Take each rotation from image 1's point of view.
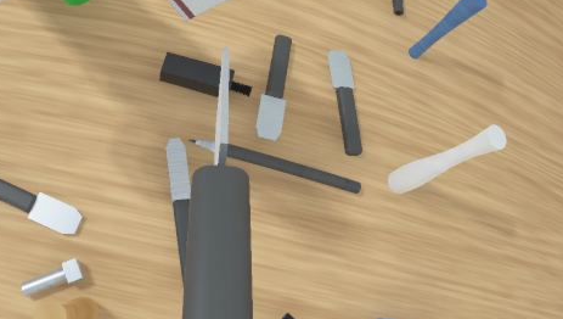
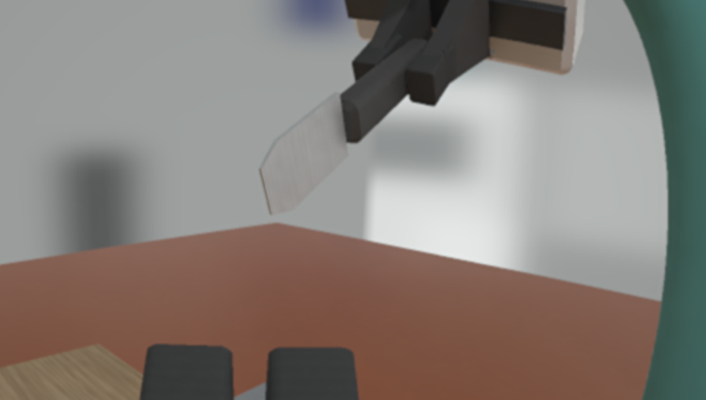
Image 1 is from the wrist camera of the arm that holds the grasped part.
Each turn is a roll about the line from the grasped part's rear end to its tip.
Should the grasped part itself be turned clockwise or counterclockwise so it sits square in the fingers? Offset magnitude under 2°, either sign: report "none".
Counterclockwise
